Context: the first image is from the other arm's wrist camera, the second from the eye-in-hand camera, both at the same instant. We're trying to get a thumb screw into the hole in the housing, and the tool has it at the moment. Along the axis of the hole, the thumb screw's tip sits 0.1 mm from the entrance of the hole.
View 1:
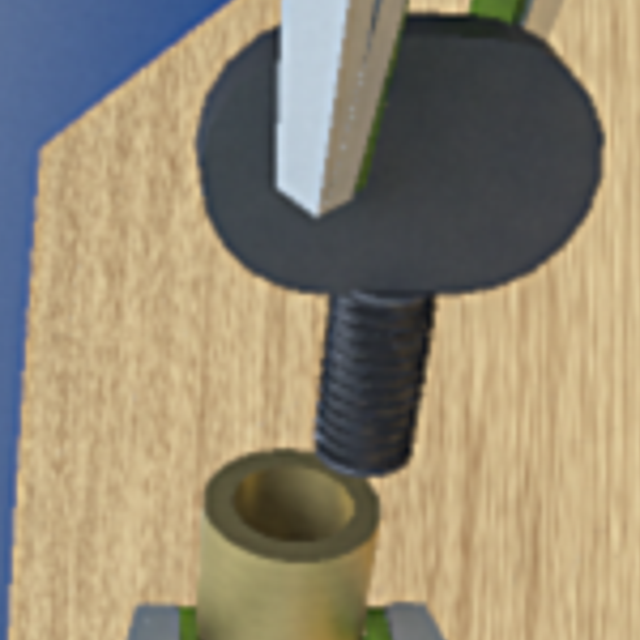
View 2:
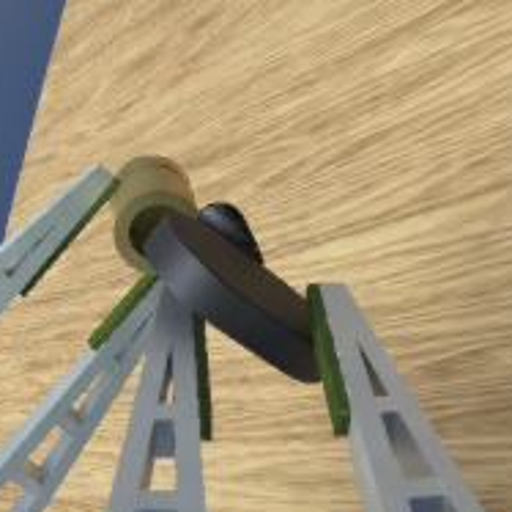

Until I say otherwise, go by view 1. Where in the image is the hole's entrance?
(292, 503)
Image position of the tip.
(362, 449)
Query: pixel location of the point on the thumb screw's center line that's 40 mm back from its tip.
(413, 56)
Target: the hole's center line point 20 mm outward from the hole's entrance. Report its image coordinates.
(312, 316)
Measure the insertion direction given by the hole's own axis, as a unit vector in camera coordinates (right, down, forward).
[-0.07, 0.87, 0.50]
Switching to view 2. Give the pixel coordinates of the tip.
(218, 226)
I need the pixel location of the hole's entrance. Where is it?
(158, 233)
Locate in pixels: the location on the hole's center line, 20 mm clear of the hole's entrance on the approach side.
(168, 277)
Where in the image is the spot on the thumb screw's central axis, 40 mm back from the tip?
(257, 324)
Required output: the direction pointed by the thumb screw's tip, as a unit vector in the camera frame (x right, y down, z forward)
[-0.16, -0.18, 0.97]
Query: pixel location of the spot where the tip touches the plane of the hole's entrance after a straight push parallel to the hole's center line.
(218, 226)
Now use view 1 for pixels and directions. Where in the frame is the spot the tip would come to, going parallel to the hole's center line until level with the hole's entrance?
(362, 450)
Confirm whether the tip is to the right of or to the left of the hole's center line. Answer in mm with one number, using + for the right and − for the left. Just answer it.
5.8
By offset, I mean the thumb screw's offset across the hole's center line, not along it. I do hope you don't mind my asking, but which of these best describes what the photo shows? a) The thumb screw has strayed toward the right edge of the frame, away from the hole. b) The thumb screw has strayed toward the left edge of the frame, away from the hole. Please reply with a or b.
a
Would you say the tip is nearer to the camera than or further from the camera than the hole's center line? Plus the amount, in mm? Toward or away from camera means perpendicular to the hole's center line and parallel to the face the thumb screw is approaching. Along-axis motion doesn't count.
Further, 9.1 mm
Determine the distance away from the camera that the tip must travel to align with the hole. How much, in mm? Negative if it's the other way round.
-9.1
